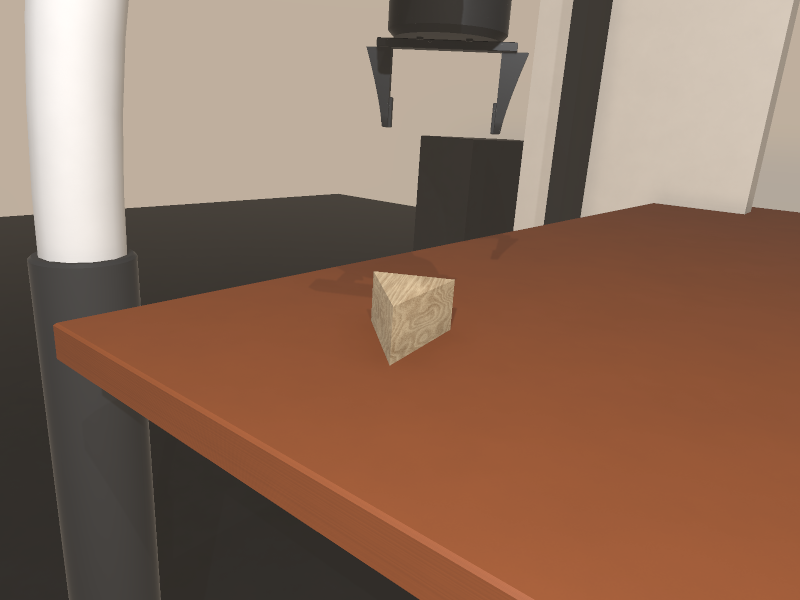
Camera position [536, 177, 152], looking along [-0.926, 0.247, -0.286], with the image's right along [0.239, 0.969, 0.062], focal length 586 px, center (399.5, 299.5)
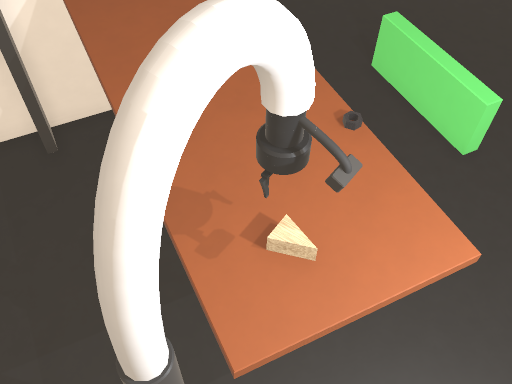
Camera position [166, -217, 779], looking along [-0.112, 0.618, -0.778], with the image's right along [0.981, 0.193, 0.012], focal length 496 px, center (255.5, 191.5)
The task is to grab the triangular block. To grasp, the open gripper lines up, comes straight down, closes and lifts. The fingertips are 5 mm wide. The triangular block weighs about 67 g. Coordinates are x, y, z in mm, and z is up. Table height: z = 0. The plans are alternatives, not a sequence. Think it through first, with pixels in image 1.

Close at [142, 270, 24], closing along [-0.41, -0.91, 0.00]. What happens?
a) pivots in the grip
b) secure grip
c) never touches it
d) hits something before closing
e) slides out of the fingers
Open fingertips: [333, 302] and [432, 313]
Their height above the table: 24 mm
Way in: clear.
The fingers overlap it by 17 mm from their tips.
Width at the pads: 33 mm
Once gripped, the pads press on it about 20° from head-on.
Weight: about 67 g
Center of mass: [406, 311], 11 mm horizontally from the middle of where it's gripped
The pads can hold that.
Answer: b

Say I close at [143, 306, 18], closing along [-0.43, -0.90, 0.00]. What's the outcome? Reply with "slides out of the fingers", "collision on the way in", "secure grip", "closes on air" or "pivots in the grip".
Open fingertips: [382, 309] and [480, 321]
Their height above the table: 18 mm
Way in: a finger hits the triangular block at [381, 281].
Answer: collision on the way in

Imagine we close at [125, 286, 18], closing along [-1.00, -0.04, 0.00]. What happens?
Open fingertips: [386, 295] and [412, 324]
Their height above the table: 18 mm
Way in: a finger hits the triangular block at [418, 294].
Answer: A finger hits the triangular block on the way in.

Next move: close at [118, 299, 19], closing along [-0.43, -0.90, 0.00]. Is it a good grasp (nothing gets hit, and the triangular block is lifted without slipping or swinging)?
Open fingertips: [367, 299] and [459, 310]
Their height above the table: 19 mm
Way in: clear.
The fingers overlap it by 22 mm from their tips.
Width at the pads: 60 mm
Once gripped, the pads press on it about 20° from head-on.
Weight: about 67 g
Center of mass: [406, 311], 23 mm horizontally from the middle of where it's gripped
The pads can hold that.
Answer: Yes.

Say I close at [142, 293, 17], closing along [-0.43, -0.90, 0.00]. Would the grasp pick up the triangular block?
Open fingertips: [364, 310] and [462, 322]
Their height above the table: 17 mm
Way in: clear.
The fingers overlap it by 23 mm from their tips.
Width at the pads: 41 mm
Once gripped, the pads press on it about 20° from head-on.
Weight: about 67 g
Center of mass: [406, 311], 2 mm horizontally from the middle of where it's gripped
The pads can hold that.
Answer: Yes
